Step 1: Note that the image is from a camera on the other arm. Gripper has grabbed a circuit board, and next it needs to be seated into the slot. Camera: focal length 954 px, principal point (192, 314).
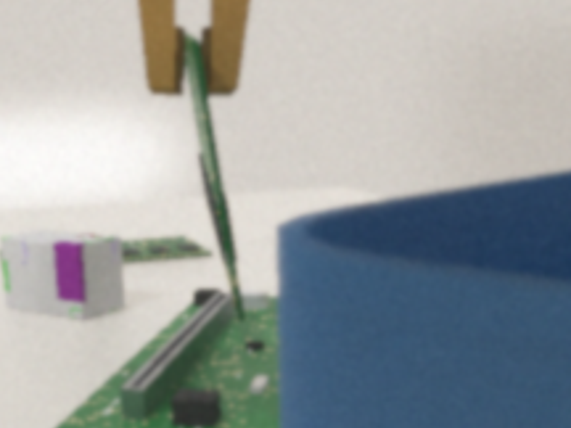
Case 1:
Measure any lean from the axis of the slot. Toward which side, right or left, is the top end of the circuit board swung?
left
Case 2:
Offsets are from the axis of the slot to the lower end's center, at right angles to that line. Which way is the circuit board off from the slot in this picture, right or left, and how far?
Right, 11 mm
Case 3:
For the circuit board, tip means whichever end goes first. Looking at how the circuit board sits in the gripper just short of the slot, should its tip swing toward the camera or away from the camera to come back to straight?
Its tip should swing 5° toward the camera.
